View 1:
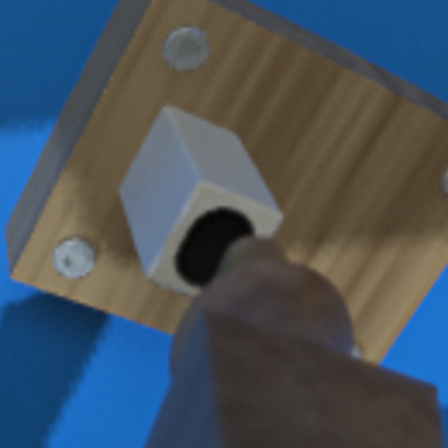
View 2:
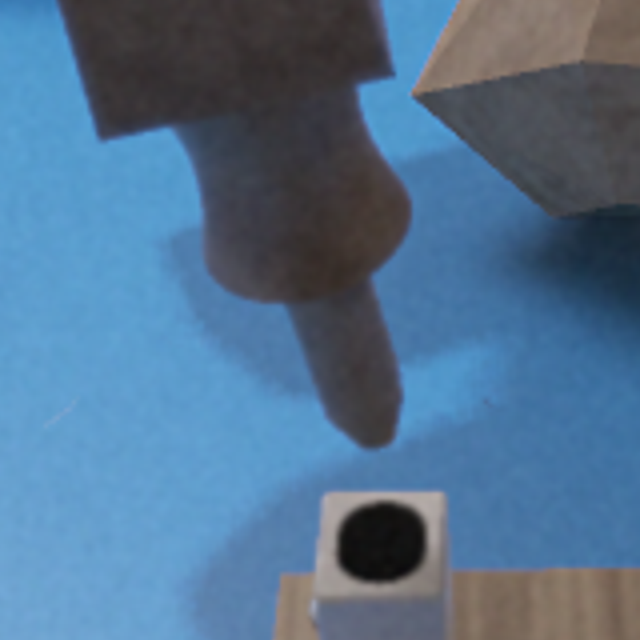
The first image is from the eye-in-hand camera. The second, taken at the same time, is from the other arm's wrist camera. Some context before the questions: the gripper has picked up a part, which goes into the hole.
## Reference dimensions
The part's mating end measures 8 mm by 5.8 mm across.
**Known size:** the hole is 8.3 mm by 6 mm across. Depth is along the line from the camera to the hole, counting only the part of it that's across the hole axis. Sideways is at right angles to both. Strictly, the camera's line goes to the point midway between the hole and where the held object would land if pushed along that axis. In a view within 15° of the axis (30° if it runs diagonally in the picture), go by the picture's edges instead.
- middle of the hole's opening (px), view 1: (214, 248)
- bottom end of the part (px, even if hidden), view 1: (248, 259)
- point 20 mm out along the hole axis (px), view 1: (261, 358)
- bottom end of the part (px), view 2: (375, 430)
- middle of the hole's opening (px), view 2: (381, 541)
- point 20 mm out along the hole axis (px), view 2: (360, 321)
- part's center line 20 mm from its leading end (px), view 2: (296, 194)
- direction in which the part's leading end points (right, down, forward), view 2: [0.13, 0.67, 0.73]
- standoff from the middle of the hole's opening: 8.1 mm
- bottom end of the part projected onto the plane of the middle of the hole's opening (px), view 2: (382, 512)
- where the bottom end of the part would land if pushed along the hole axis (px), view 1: (230, 221)

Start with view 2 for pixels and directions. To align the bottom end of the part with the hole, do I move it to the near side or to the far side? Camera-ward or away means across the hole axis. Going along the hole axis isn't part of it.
near side

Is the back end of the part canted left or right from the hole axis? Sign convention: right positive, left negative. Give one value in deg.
-10

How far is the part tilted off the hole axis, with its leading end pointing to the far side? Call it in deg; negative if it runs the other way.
0

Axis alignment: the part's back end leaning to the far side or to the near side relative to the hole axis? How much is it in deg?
0 degrees
